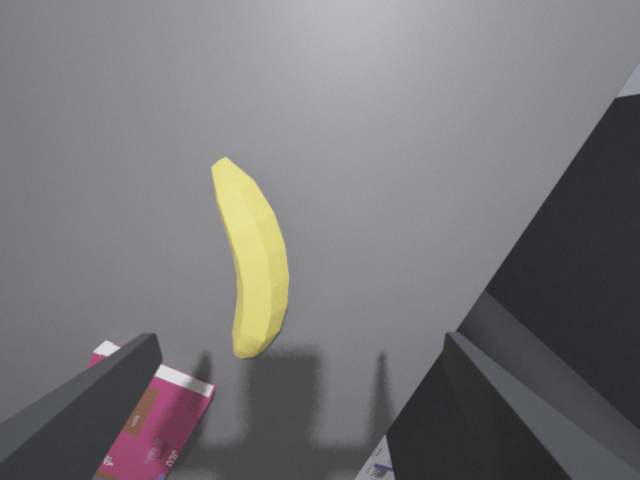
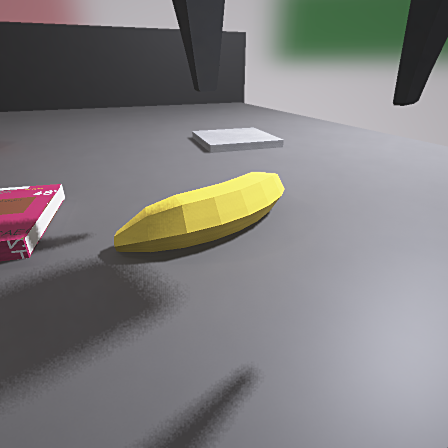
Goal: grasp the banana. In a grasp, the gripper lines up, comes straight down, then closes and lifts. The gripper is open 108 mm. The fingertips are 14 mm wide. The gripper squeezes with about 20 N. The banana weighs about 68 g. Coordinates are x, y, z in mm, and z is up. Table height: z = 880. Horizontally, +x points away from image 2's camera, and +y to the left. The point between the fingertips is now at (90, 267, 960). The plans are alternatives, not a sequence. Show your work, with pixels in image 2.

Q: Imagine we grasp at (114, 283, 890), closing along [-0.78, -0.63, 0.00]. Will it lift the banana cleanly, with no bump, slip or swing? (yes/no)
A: Open fingertips: (196, 187) and (309, 240)
Their height above the table: 10 mm
Way in: clear.
The fingers overlap it by 18 mm from their tips.
Width at the pads: 34 mm
Once gripped, the pads press on it about 10° from head-on.
Weight: about 68 g
Center of mass: (225, 206), 12 mm horizontally from the middle of where it's gripped
The pads can hold that.
Answer: yes

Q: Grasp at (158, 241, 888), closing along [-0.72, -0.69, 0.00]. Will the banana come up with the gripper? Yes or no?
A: Open fingertips: (241, 173) and (358, 208)
Their height above the table: 8 mm
Way in: clear.
The fingers overlap it by 6 mm from their tips.
They meet a corner or a slope.
That's too steep for friction to hold.
Answer: No

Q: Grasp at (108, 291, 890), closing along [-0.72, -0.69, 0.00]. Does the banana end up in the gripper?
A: Open fingertips: (179, 191) and (302, 243)
Their height above the table: 10 mm
Way in: clear.
The fingers overlap it by 18 mm from their tips.
Width at the pads: 32 mm
Once gripped, the pads press on it head-on.
Weight: about 68 g
Center of mass: (225, 206), 5 mm horizontally from the middle of where it's gripped
The pads can hold that.
Answer: Yes.

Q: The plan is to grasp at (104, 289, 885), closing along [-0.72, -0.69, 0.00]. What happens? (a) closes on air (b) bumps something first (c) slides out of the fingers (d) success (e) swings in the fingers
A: Open fingertips: (182, 198) and (307, 254)
Their height above the table: 5 mm
Way in: clear.
The fingers overlap it by 23 mm from their tips.
Width at the pads: 32 mm
Once gripped, the pads press on it head-on.
Weight: about 68 g
Center of mass: (225, 206), 5 mm horizontally from the middle of where it's gripped
The pads can hold that.
Answer: d

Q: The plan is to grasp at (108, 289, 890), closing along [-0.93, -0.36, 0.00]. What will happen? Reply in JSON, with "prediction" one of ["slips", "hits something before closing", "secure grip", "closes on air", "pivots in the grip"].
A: Open fingertips: (207, 185) and (275, 254)
Their height above the table: 10 mm
Way in: clear.
The fingers overlap it by 18 mm from their tips.
Width at the pads: 40 mm
Once gripped, the pads press on it about 5° from head-on.
Weight: about 68 g
Center of mass: (225, 206), 5 mm horizontally from the middle of where it's gripped
The pads can hold that.
Answer: {"prediction": "secure grip"}
